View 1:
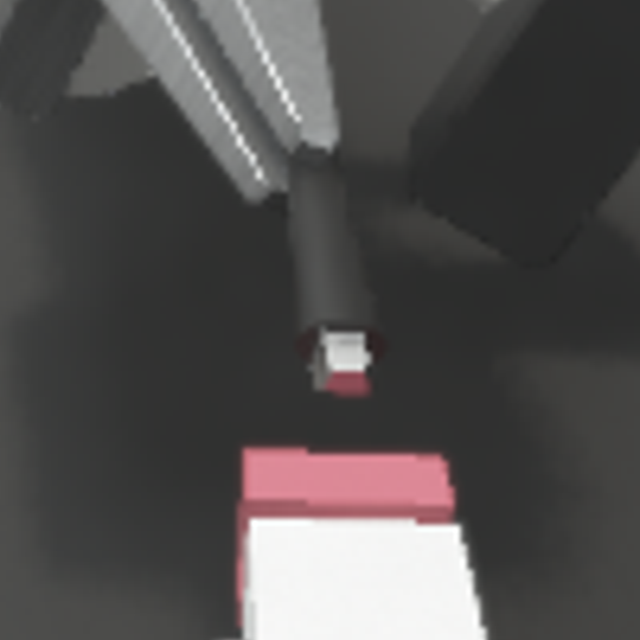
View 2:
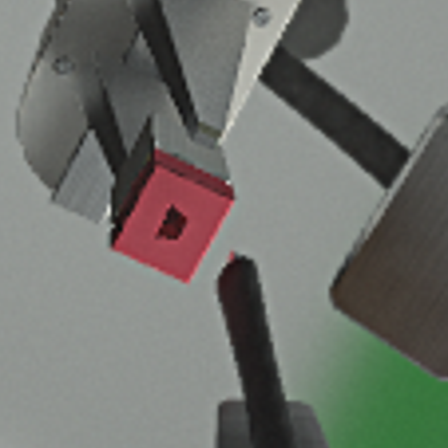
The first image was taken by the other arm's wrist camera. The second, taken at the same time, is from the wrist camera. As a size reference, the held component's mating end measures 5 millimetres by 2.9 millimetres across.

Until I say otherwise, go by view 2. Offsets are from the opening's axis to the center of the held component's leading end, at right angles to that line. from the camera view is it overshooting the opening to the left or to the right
to the right
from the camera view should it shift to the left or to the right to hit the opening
to the left
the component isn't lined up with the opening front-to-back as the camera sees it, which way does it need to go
forward, toward the camera
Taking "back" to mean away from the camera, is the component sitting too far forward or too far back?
too far back
